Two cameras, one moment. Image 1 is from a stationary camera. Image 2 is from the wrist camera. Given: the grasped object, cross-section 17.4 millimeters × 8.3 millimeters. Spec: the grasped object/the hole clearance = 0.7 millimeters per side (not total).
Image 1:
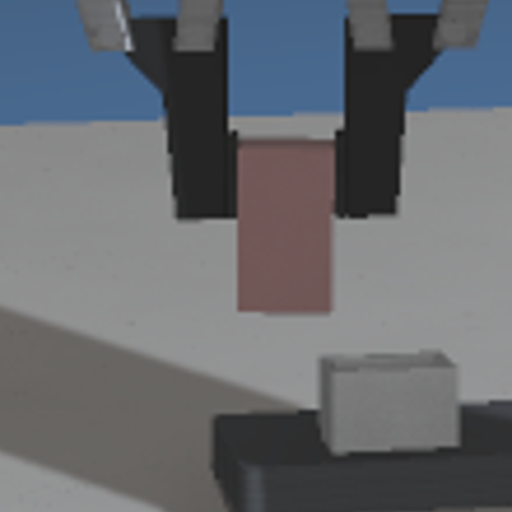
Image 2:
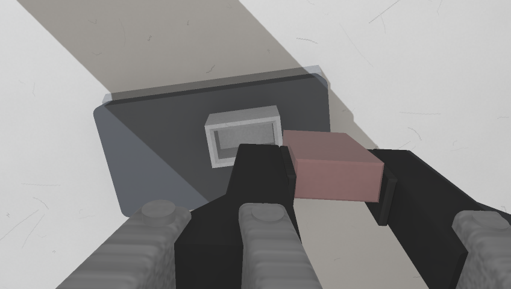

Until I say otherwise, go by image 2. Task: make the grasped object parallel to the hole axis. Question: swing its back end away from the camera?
Yes

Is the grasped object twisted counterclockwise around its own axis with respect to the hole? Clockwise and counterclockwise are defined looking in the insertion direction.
No

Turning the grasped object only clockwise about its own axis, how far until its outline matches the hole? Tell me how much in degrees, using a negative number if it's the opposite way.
-10.4

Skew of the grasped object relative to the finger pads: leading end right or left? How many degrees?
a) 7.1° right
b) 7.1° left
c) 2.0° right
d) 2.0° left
c
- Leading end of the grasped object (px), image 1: (284, 307)
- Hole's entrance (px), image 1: (388, 361)
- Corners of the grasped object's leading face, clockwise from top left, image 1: (240, 301), (329, 303), (328, 314), (239, 312)
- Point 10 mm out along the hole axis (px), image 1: (388, 309)
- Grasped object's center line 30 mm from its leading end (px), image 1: (287, 149)
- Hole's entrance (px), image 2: (245, 142)
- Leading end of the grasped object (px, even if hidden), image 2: (313, 145)
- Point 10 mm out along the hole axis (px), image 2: (245, 153)
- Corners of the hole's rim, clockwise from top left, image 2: (213, 132), (273, 124), (276, 153), (218, 160)
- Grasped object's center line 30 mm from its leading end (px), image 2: (336, 179)
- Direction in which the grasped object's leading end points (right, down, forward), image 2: [0.01, -0.24, 0.97]
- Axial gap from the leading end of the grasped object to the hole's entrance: 11.1 mm
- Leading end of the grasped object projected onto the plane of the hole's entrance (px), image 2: (306, 133)
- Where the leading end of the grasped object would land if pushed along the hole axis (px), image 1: (285, 366)

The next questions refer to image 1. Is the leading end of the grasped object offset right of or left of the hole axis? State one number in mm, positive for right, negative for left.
-19.2

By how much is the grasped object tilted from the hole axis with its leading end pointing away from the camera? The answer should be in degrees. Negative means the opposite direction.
+5.6

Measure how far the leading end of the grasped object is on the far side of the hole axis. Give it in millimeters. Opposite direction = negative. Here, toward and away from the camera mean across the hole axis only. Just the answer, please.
-3.6
